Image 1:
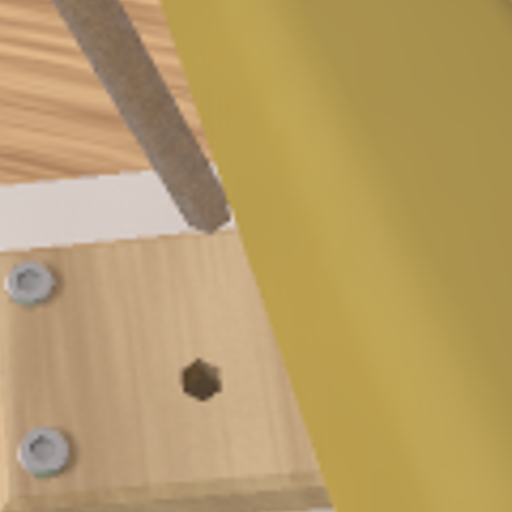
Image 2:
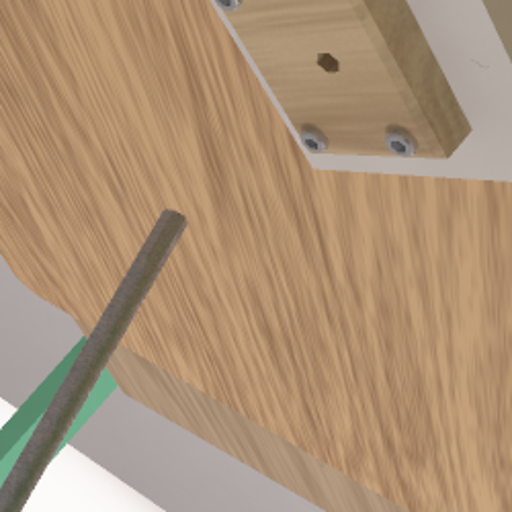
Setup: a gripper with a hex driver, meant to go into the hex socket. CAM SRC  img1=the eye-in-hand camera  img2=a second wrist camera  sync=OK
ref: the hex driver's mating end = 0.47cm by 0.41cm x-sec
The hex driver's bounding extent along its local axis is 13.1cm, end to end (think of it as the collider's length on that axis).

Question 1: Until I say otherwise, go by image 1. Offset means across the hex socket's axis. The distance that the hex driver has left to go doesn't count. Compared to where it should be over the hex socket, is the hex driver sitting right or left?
right

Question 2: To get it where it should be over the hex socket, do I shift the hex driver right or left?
left

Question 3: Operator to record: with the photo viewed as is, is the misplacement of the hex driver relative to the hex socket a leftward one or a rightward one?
Rightward

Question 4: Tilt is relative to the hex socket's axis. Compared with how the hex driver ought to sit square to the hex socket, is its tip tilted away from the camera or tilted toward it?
Away from the camera

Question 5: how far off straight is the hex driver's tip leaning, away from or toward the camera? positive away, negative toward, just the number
+4°

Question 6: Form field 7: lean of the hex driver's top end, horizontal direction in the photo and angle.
Left, 11°
